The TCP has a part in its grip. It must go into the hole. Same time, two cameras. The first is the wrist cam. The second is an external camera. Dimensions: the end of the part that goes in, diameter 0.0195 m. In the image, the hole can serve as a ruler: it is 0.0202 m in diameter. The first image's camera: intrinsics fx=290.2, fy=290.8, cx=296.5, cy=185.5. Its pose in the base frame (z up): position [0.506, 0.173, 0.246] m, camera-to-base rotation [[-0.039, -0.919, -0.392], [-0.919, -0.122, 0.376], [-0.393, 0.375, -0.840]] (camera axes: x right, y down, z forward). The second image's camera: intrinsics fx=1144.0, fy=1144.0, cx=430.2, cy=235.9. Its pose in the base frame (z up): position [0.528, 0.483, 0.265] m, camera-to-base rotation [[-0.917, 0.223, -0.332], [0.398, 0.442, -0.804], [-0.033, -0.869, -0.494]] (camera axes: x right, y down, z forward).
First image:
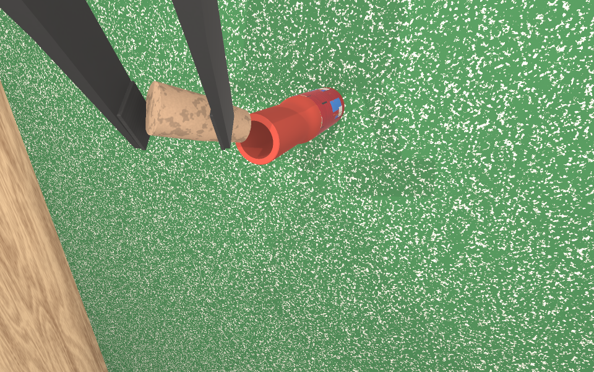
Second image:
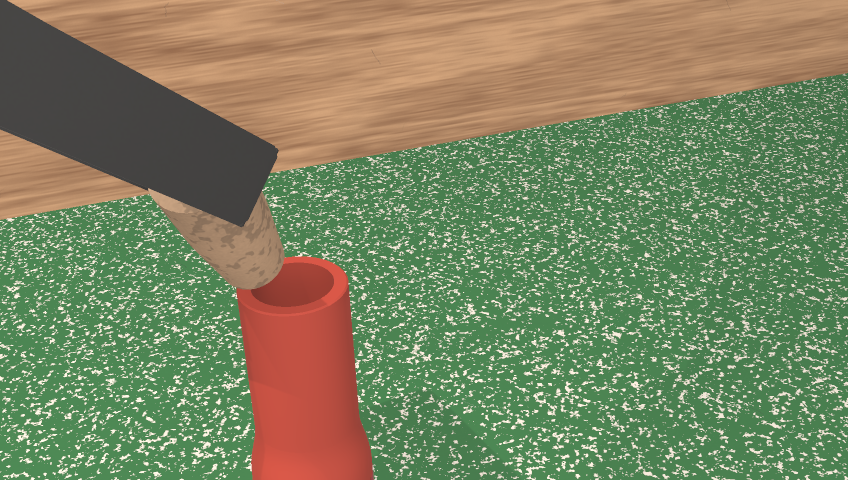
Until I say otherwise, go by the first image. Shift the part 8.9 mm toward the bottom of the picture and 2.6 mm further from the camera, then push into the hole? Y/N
No. Swing the part's tail end 27.3 deg toward the bottom of the picture and 17.9 deg nearer to the camera, pivoting on its leading end. Then make that move, and slide it straight in.
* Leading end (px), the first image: (242, 126)
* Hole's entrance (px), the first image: (255, 140)
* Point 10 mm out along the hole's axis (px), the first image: (245, 145)
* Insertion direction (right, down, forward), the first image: [0.39, -0.37, 0.84]
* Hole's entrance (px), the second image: (292, 284)
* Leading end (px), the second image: (252, 259)
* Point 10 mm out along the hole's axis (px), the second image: (288, 248)
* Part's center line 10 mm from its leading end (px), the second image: (239, 239)
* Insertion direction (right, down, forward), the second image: [0.03, 0.87, 0.49]
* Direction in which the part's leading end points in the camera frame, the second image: [0.16, 0.48, 0.87]
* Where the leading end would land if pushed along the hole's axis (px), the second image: (256, 294)
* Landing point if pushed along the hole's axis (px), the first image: (252, 122)
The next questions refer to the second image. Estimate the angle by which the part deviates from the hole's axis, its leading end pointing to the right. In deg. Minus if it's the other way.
+12.6
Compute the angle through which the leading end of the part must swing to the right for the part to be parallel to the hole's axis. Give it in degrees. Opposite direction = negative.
-12.6
